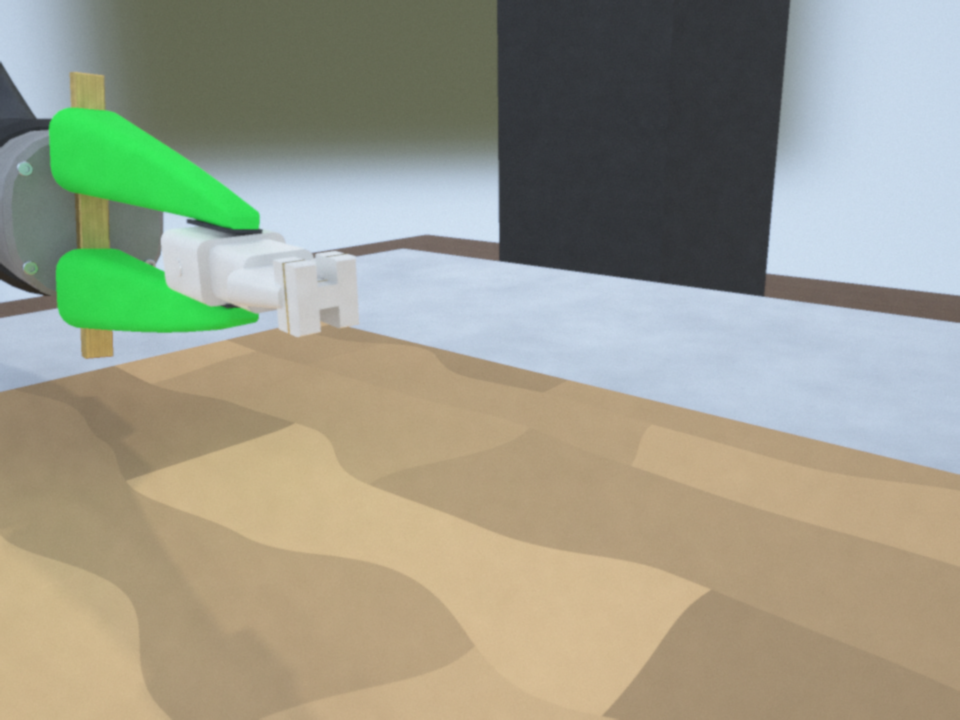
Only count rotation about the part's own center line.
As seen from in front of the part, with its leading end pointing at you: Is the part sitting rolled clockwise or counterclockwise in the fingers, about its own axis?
counterclockwise
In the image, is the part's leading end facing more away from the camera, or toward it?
toward
